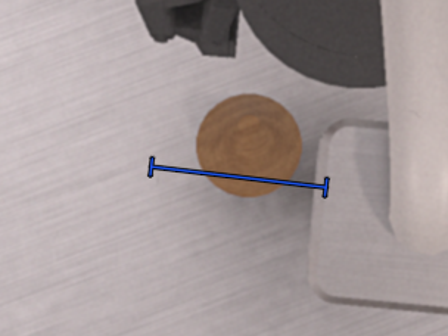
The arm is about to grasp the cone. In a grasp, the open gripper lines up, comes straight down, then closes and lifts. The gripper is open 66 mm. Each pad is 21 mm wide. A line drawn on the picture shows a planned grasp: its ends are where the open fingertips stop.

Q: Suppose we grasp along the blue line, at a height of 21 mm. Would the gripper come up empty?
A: Yes.
